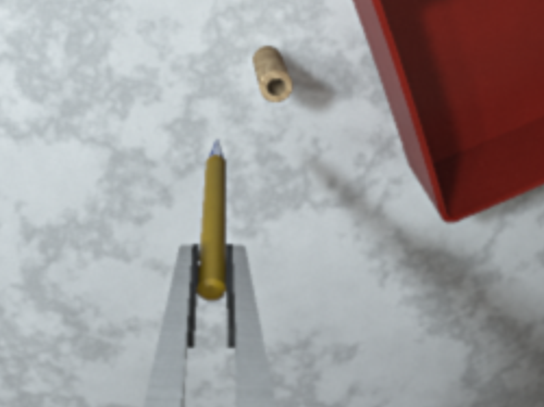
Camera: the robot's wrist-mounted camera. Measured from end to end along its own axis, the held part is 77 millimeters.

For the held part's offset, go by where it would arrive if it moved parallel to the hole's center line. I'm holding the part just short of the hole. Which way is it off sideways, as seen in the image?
Left.

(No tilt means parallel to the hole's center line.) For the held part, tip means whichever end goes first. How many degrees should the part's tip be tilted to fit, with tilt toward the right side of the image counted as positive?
-2°

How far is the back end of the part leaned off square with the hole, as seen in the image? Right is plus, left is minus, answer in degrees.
-2°

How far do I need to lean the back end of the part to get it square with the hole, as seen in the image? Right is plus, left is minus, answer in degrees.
2°

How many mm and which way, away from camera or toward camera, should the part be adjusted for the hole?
6.1 mm toward the camera.

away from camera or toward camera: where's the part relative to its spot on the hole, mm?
away from camera, 6.1 mm
